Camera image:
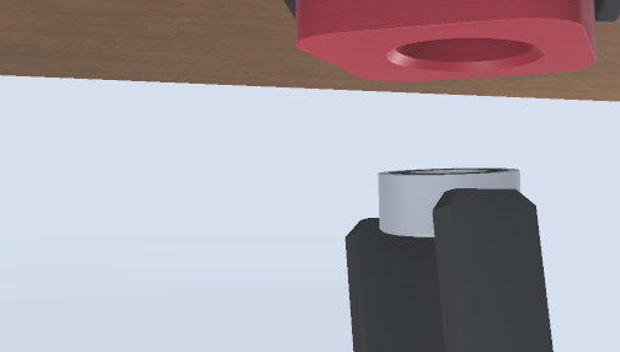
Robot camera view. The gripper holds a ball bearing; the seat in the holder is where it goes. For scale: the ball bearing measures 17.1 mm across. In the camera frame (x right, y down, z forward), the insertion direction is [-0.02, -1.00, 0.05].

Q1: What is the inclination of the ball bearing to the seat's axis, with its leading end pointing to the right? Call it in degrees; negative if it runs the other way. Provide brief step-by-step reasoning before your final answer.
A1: Leading end at (449, 171)
10 mm back along its center line: (451, 253)
If it were straight, that would be at (450, 254)
The difference has a component of 0.4 px to the right
At about 8.25 px/mm, that's 0.4 / 8.25 = 0.0 mm
Its back end leans asin(0.0 / 10) = 0° that way
Answer: 0

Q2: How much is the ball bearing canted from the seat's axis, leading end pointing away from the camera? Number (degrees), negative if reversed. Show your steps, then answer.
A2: If it were straight, the ball bearing would be seen about 87° from end-on
It's seen about 93° from end-on
Its back end leans 93 - 87 = 6° further from the camera, so its leading end points nearer to the camera
Answer: -6

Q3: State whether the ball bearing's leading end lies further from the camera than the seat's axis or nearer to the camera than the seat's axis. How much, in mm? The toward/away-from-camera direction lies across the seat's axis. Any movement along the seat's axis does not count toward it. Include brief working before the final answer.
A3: Leading end at (449, 171), seat at (465, 56)
Gap along the axis ≈ 14.7 mm
Pushed straight in, it lands at (446, 51)
Its miss has a component of 5.4 px nearer to the camera
Scale that way ≈ 1.71 px/mm
Offset = 5.4 / 1.71 = 3.2 mm
Answer: nearer, 3.2 mm

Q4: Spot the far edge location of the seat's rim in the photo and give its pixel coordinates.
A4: (464, 69)

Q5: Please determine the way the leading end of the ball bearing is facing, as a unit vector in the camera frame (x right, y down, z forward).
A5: [-0.02, -1.00, -0.05]

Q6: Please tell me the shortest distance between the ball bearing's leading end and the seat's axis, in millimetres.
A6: 3.9 mm
